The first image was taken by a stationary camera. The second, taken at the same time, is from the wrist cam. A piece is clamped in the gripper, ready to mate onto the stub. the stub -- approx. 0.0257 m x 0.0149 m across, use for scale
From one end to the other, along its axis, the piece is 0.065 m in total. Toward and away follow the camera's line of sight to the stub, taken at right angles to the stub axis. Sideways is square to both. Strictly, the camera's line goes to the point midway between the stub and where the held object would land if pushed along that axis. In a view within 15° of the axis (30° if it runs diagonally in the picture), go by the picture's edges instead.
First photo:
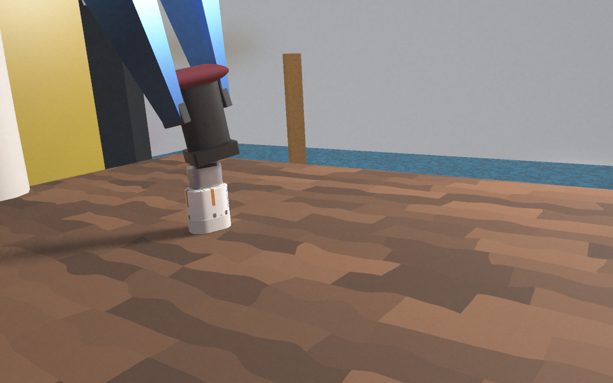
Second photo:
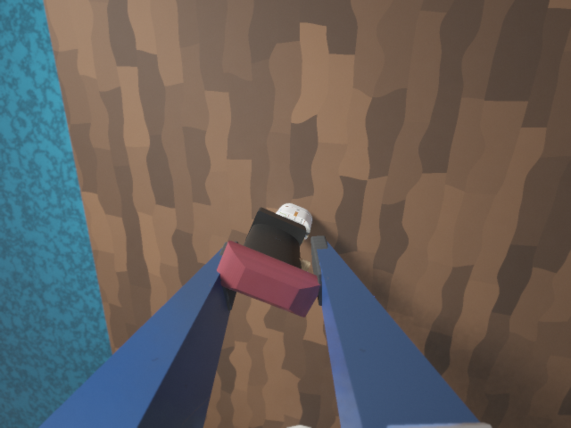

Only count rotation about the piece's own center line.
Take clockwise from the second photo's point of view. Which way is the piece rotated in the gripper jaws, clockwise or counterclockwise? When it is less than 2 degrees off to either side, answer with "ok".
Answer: clockwise
